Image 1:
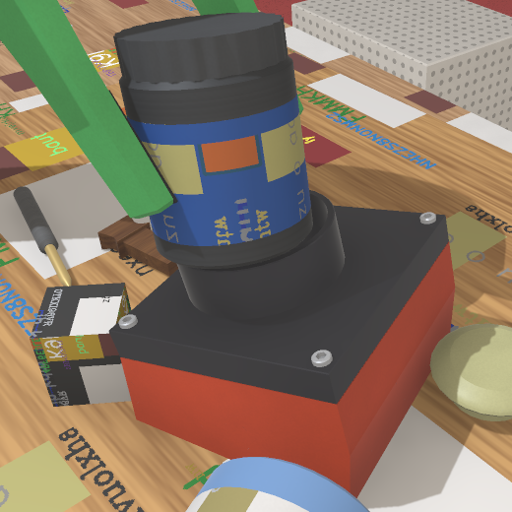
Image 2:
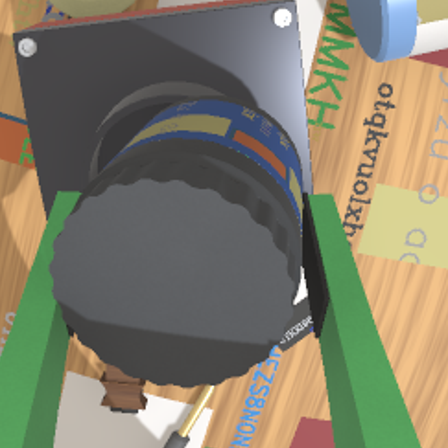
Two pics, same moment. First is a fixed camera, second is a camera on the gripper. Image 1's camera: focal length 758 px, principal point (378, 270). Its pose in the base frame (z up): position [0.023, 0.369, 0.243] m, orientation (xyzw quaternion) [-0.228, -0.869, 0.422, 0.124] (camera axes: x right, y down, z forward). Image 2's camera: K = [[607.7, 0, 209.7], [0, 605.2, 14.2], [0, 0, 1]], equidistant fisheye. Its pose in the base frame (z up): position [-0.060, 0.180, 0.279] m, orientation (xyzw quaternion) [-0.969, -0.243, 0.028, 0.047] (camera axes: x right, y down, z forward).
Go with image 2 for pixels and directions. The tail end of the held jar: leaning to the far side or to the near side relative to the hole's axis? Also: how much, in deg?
0°
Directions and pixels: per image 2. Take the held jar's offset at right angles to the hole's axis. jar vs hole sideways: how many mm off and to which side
13.2 mm, right
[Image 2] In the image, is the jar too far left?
No
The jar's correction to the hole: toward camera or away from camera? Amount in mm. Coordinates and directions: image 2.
Away from camera, 5.7 mm.
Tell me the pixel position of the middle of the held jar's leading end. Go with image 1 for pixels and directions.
(236, 236)
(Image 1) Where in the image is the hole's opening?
(253, 225)
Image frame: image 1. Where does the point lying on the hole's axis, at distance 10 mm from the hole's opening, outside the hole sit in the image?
(246, 202)
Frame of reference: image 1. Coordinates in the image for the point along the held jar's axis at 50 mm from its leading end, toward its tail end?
(212, 100)
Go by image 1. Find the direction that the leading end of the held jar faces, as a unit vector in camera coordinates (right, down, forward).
[0.08, 0.89, 0.44]
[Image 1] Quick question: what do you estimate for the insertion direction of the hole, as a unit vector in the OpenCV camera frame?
[0.16, 0.83, 0.53]
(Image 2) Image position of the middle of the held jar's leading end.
(215, 177)
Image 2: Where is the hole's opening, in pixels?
(174, 185)
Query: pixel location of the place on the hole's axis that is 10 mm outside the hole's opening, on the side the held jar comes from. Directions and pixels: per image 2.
(172, 197)
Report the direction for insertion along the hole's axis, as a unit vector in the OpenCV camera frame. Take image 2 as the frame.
[0.01, -0.10, 1.00]
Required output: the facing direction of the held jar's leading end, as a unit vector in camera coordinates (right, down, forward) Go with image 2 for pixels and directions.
[0.15, -0.08, 0.99]
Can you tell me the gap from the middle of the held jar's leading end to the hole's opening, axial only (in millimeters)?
3.8 mm
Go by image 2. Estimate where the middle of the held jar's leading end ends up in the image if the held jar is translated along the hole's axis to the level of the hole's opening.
(215, 173)
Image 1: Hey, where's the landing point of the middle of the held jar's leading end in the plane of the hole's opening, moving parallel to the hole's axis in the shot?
(239, 245)
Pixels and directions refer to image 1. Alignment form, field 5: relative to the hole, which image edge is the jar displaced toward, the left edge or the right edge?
Left edge
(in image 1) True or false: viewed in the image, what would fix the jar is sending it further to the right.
True
